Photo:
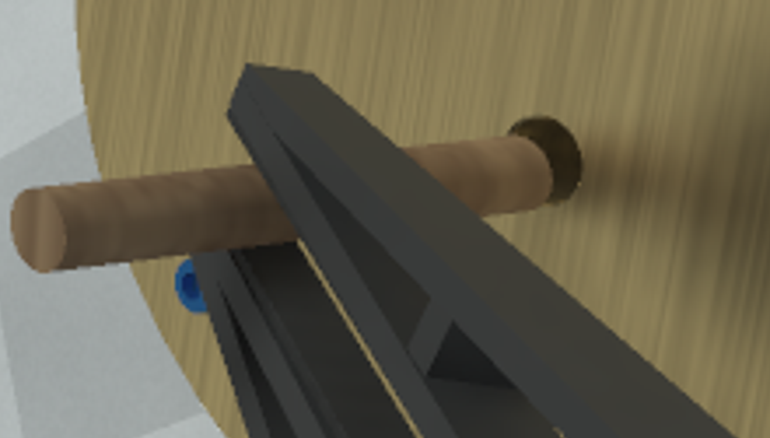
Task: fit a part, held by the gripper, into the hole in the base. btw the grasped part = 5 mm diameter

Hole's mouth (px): (541, 160)
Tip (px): (518, 173)
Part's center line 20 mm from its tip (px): (286, 200)
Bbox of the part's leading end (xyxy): [486, 135, 552, 211]
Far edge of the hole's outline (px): (505, 161)
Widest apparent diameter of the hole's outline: 88 px
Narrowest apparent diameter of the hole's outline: 72 px
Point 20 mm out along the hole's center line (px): (306, 167)
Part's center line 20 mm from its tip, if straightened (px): (282, 181)
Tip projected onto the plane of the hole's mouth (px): (534, 172)
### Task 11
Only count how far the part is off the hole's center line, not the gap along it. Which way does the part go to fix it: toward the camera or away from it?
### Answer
Toward the camera, 1 mm.
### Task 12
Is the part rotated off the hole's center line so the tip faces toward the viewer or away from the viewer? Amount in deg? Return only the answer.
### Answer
0°
